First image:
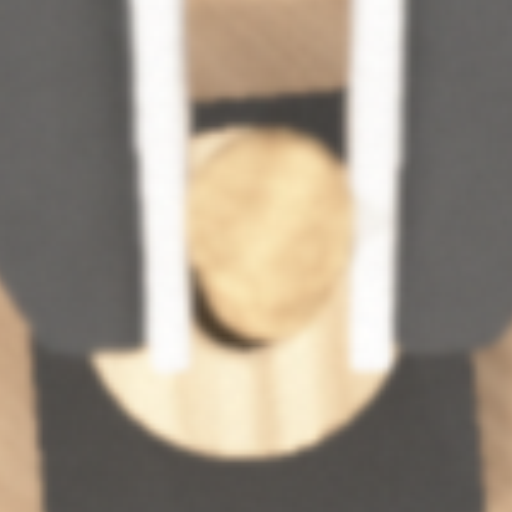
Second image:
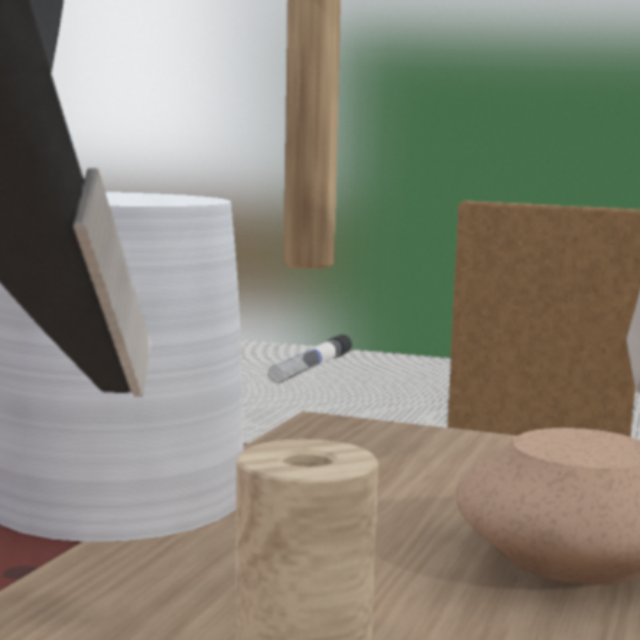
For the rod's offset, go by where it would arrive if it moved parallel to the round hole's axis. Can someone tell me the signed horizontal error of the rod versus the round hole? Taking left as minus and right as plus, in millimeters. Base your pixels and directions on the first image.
+1.7 mm
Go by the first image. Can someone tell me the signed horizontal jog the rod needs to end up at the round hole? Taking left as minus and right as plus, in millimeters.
-1.7 mm
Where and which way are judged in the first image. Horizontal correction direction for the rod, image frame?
left
